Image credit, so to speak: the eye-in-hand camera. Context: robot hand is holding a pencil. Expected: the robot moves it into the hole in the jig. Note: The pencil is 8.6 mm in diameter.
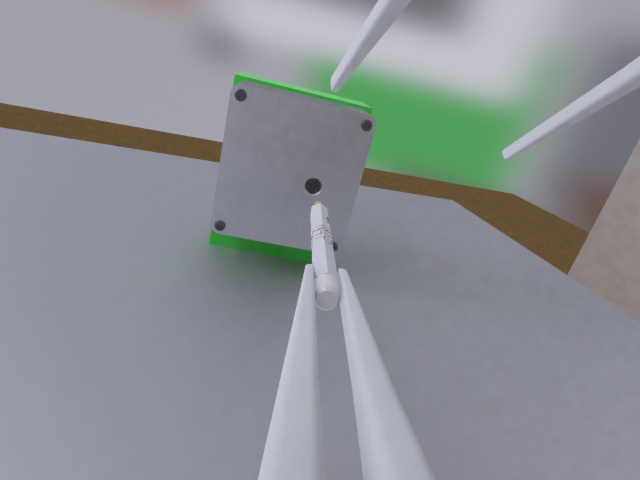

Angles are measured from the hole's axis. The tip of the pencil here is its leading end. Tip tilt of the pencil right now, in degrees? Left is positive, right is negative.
-2°
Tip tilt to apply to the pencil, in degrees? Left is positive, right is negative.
+2°
